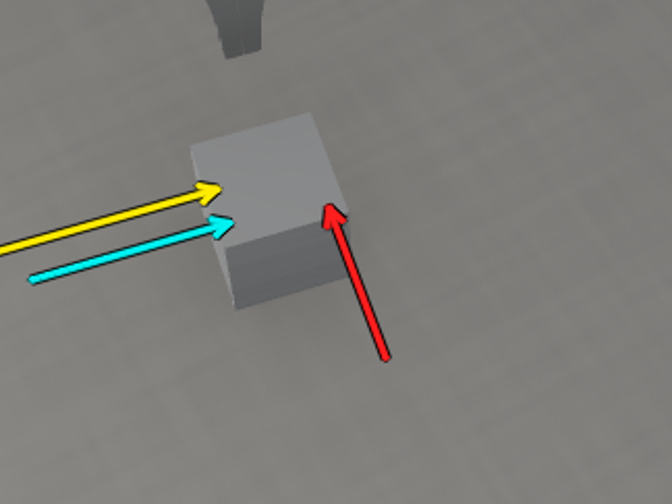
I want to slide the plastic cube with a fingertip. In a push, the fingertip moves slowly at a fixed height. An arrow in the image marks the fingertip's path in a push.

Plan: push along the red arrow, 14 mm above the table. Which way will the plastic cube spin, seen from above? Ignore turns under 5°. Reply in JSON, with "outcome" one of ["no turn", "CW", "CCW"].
{"outcome": "CCW"}
